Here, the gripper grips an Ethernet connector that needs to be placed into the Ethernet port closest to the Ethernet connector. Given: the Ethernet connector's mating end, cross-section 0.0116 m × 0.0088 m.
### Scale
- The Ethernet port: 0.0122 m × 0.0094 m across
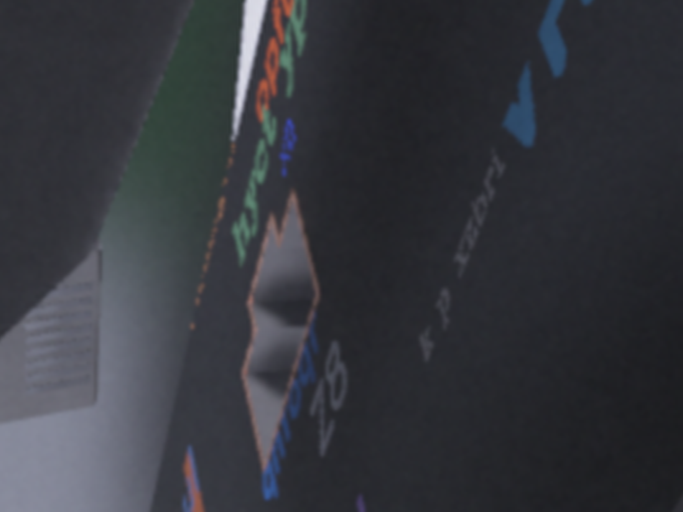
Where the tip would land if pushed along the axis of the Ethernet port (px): x=289, y=273
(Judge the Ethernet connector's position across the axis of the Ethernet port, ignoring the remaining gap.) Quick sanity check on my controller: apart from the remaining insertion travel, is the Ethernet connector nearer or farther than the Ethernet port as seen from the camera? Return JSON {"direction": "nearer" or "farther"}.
{"direction": "nearer"}
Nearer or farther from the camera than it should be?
nearer
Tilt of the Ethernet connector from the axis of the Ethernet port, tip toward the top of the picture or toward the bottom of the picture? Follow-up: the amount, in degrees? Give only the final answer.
Up, 8°
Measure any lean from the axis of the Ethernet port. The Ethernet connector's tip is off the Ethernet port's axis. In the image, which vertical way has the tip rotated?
Up
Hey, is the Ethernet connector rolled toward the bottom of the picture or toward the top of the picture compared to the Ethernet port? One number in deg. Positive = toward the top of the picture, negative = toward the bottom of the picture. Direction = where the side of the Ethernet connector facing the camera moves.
-4
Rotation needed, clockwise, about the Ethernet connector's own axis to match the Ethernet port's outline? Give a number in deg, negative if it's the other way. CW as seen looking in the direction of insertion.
-4
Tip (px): x=89, y=285
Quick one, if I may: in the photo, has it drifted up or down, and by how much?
Up, 3 mm
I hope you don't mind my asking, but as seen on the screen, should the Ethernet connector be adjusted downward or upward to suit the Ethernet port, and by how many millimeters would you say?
Downward, 3 mm
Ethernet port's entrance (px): x=278, y=336
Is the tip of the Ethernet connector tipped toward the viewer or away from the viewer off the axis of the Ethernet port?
Toward
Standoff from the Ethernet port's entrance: 11 mm
